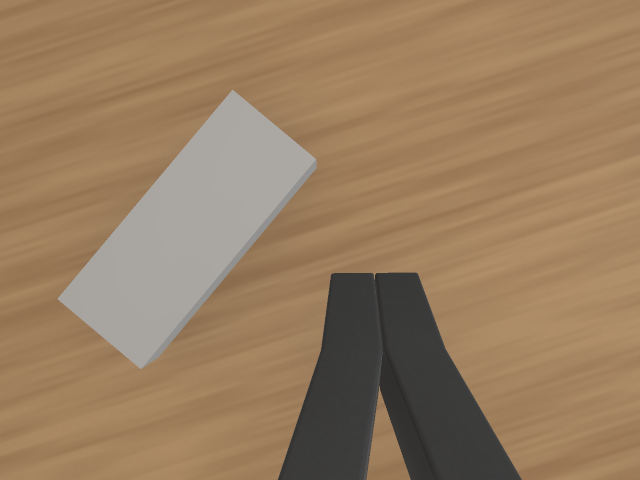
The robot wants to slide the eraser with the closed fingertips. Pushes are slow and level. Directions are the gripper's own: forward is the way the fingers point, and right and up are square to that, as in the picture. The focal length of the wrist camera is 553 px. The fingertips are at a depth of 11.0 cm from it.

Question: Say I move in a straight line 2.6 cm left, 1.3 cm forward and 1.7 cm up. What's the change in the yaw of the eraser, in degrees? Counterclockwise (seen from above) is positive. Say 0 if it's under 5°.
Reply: 29

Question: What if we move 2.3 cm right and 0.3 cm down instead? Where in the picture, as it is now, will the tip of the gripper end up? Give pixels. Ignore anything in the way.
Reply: (483, 305)

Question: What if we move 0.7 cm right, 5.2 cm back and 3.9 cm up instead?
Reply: (532, 394)
